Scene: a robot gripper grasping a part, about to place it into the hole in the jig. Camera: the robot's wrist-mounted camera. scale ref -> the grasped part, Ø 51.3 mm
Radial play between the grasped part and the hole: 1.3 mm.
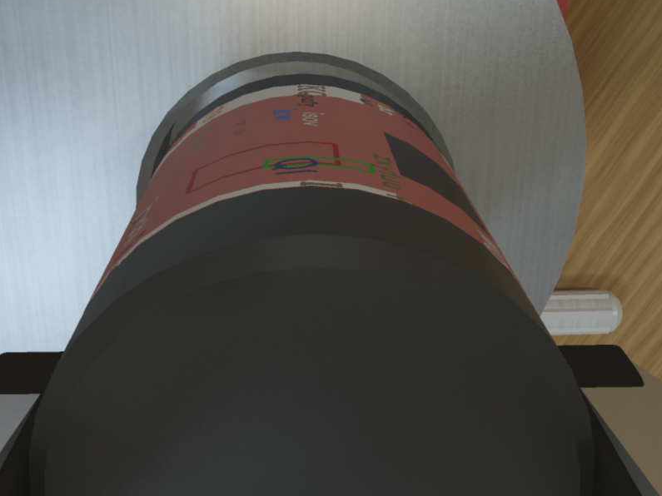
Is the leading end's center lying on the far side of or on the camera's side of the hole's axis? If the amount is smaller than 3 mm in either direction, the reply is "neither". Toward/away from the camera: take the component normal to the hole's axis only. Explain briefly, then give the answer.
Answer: Leading end at (302, 221), hole at (297, 213)
Gap along the axis ≈ 8.7 mm
Pushed straight in, it lands at (302, 203)
Its miss has a component of 9.3 px towards the camera
Scale that way ≈ 5.2 px/mm
Offset = 9.3 / 5.2 = 1.8 mm
So: neither
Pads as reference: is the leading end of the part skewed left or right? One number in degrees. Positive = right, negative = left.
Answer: -1
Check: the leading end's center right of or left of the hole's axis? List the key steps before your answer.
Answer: Leading end at (302, 221), hole at (297, 213)
Gap along the axis ≈ 8.7 mm
Pushed straight in, it lands at (302, 203)
Its miss has a component of 5.6 px right
Scale that way ≈ 5.58 px/mm
Offset = 5.6 / 5.58 = 1.0 mm
So: Right
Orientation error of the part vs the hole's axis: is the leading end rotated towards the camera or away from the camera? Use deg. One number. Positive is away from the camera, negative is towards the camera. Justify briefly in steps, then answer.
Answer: Leading end at (302, 221)
50 mm back along its center line: (308, 390)
If it were straight, that would be at (305, 390)
The difference has a component of 0.1 px towards the camera
At about 7.74 px/mm, that's 0.1 / 7.74 = 0.0 mm
Its rear end leans asin(0.0 / 50) = 0° that way
So: 0
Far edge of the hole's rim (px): (298, 344)
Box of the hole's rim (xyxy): [147, 65, 446, 343]
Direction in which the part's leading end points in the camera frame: [0.00, -0.35, 0.94]
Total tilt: 0°
